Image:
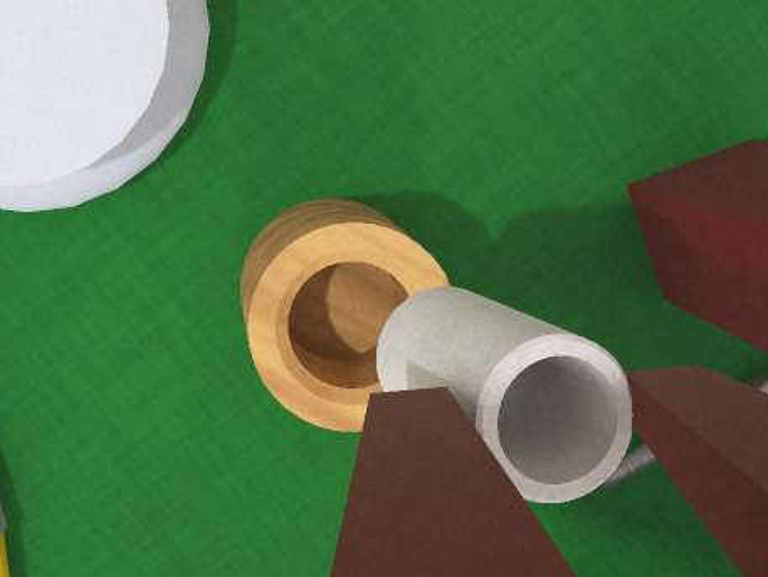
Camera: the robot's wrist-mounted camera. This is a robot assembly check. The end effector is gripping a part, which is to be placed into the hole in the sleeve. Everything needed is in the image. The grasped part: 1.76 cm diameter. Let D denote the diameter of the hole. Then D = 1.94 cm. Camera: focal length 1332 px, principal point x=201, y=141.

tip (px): x=443, y=355
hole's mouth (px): x=353, y=327
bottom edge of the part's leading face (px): x=442, y=425
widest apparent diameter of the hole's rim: 130 px
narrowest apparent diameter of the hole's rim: 127 px
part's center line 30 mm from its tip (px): x=551, y=416
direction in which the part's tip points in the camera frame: [-0.20, -0.05, 0.98]

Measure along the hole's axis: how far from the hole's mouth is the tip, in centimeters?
Can't tell exactly from nearly end-on: roughly 2.00 to 4.10 cm. A look from the side would help.
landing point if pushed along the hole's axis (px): x=403, y=308

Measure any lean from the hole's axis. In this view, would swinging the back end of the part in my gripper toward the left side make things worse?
No

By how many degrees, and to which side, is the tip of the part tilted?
11° to the left

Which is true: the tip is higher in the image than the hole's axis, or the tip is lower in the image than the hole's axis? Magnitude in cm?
higher, 0.28 cm

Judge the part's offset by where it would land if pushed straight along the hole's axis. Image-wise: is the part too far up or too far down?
Too far up

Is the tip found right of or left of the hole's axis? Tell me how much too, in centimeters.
right, 0.75 cm

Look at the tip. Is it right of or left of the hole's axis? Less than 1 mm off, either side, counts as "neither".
right
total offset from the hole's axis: 0.80 cm
